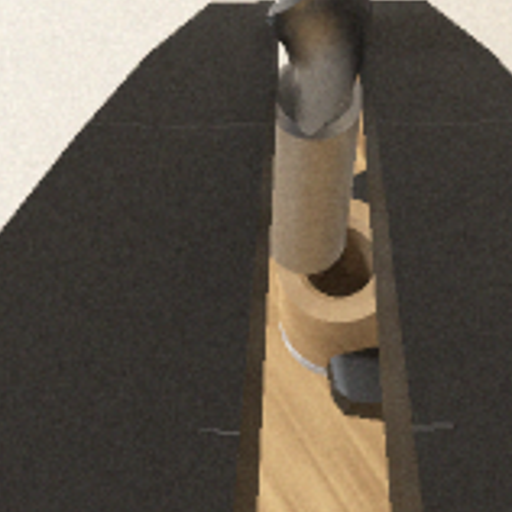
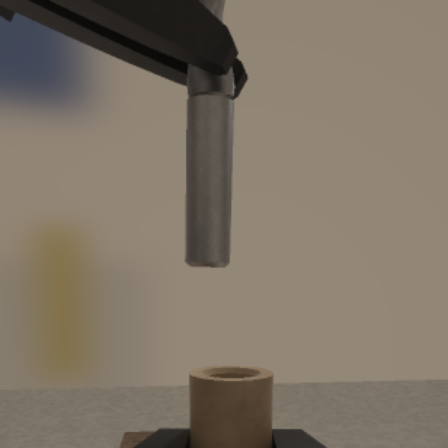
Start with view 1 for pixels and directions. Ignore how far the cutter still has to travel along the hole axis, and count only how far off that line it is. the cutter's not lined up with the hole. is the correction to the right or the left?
to the right
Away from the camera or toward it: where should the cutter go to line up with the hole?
Away from it
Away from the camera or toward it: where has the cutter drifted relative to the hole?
Toward it
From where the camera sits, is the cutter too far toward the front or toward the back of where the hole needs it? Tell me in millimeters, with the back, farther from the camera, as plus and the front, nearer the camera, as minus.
-6 mm
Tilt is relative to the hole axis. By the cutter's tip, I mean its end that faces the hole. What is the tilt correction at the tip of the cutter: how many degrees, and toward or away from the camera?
2° away from the camera
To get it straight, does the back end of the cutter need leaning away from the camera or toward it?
Toward the camera
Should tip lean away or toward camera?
away
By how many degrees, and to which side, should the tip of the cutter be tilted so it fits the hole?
2° to the right
